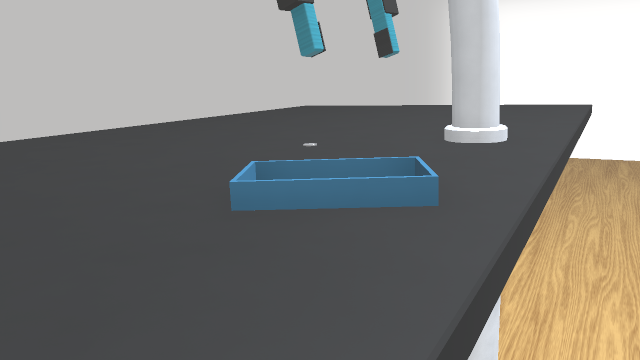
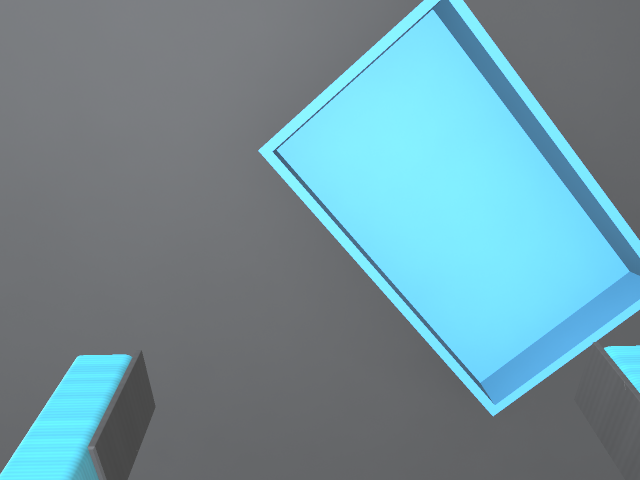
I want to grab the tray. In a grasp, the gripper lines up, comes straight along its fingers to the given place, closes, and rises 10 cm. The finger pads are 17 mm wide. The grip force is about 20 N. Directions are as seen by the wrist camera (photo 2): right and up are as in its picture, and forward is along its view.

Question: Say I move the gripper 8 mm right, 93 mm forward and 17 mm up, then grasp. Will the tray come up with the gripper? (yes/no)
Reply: no

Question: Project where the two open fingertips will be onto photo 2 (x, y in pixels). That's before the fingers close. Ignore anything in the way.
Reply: (249, 274) and (479, 270)

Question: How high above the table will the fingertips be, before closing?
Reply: 23 mm
